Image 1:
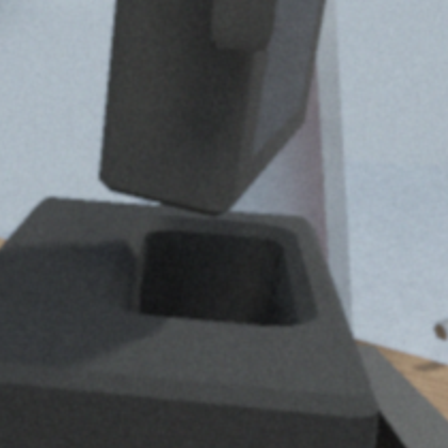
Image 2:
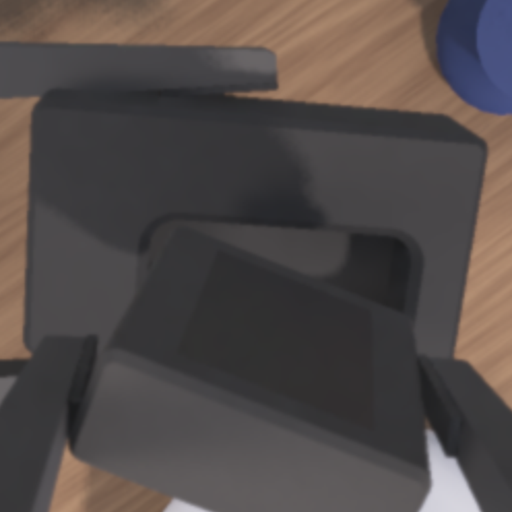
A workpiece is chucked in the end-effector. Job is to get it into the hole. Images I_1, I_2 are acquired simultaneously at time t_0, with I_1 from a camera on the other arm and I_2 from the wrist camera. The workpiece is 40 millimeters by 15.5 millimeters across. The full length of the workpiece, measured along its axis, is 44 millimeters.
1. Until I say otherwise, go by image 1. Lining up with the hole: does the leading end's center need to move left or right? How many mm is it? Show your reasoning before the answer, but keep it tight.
Leading end at (211, 154), hole at (212, 261)
Gap along the axis ≈ 14.2 mm
Pushed straight in, it lands at (202, 263)
Its miss has a component of 10.0 px left
Scale that way ≈ 7.79 px/mm
Offset = 10.0 / 7.79 = 1.3 mm
Final answer: Right, 1.3 mm
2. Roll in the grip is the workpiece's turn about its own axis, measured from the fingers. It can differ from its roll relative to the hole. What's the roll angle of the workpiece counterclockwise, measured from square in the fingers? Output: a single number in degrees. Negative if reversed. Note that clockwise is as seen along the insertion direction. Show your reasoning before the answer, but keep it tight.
Across its leading end, its midline runs from (161, 143) to (262, 166)
Square in the fingers, that would run from (158, 148) to (264, 161)
So it's rolled about 16° clockwise
Final answer: -16
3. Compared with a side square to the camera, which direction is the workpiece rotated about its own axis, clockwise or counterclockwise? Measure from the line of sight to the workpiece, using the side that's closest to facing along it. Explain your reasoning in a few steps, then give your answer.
Across its leading end, its midline runs from (161, 143) to (262, 166)
Square to the camera, that would run from (158, 147) to (264, 162)
So it's rolled about 15° clockwise
Final answer: Clockwise
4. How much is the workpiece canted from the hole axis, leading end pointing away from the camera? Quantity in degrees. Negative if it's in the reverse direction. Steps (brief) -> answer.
If it were straight, the workpiece would be seen about 81° from end-on
It's seen about 71° from end-on
Its tail end leans 81 - 71 = 10° closer to the camera, so its leading end points farther from the camera
Final answer: 10
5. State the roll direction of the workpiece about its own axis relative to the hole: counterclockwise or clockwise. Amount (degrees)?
Clockwise, 15°
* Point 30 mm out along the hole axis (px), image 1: (232, 26)
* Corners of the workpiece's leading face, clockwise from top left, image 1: (103, 190), (206, 107), (297, 126), (218, 218)
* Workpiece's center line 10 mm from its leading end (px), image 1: (222, 77)
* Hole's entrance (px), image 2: (279, 288)
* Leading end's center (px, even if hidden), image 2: (278, 311)
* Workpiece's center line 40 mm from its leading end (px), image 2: (250, 450)
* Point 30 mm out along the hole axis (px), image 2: (300, 362)
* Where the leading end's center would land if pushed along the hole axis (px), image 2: (270, 280)
